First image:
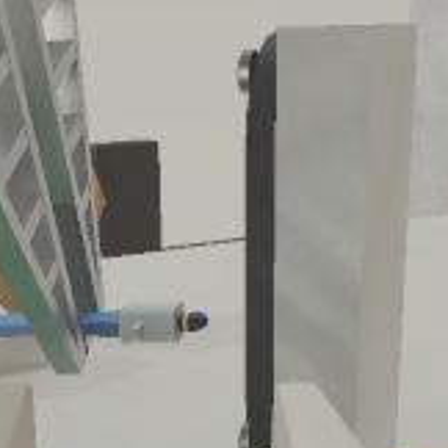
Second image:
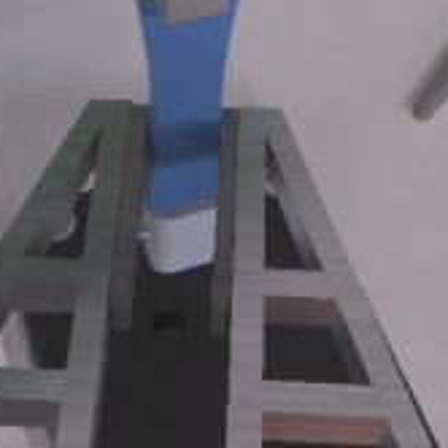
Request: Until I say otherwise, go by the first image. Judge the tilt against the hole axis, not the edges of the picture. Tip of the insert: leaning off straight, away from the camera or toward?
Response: Away
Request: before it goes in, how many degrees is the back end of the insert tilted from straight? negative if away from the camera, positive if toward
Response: +7°
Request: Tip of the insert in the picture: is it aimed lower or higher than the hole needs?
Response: higher
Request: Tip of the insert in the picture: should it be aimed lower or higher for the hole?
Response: lower
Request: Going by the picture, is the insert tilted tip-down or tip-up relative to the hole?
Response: tip-up
